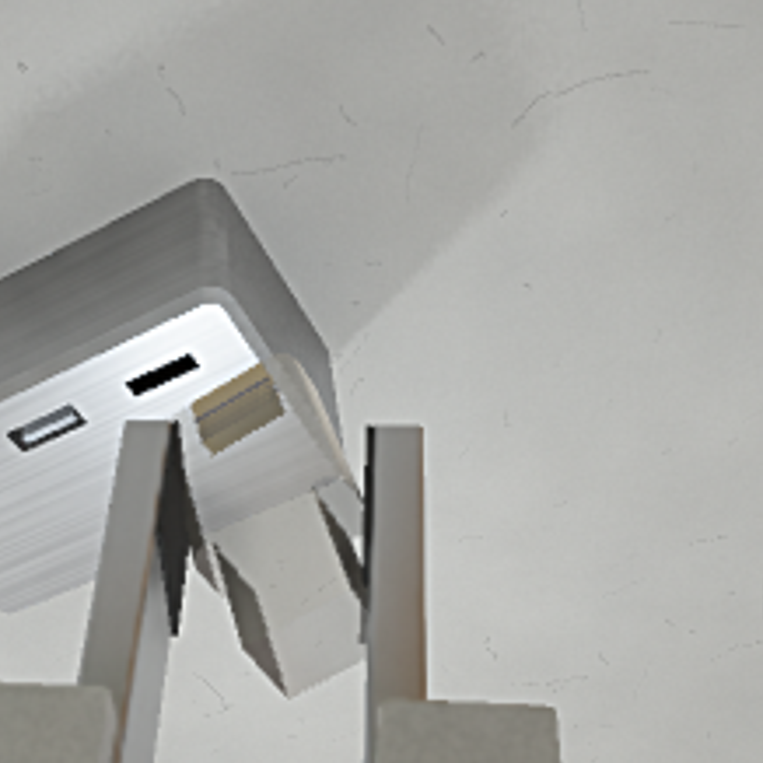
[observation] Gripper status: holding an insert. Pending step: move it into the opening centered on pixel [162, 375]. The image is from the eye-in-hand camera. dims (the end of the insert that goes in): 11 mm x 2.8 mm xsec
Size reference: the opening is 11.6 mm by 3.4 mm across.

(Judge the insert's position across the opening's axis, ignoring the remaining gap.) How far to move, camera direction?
14.9 mm away from the camera.

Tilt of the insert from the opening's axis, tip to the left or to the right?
left

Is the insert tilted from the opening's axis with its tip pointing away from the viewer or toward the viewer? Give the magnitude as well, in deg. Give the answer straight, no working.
5° away

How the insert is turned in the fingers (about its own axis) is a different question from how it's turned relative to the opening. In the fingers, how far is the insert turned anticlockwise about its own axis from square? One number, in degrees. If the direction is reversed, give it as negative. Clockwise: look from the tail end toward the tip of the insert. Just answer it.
27

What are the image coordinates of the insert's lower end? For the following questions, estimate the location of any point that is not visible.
(230, 388)

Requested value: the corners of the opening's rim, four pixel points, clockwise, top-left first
(123, 382), (189, 352), (201, 367), (135, 397)

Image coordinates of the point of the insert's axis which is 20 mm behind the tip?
(262, 482)

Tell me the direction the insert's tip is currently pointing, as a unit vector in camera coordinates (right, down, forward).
[-0.19, -0.66, 0.73]

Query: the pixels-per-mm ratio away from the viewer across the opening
5.1

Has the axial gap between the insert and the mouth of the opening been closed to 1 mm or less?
no

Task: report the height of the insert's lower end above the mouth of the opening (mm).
21.2

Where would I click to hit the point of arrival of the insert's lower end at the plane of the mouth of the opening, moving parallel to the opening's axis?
(223, 292)

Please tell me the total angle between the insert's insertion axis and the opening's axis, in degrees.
10
